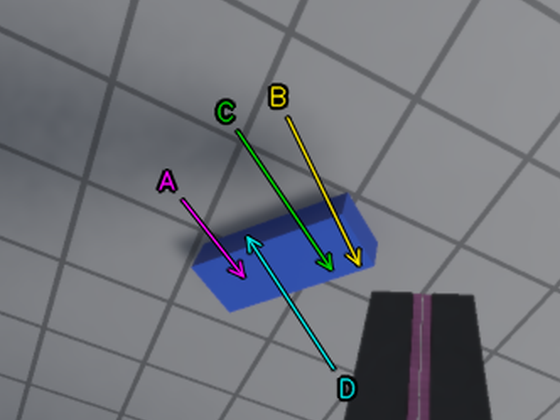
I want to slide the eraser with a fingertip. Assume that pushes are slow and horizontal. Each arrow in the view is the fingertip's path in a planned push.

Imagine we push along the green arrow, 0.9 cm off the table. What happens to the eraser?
It slides, and turns clockwise by about 40° (seen from above).
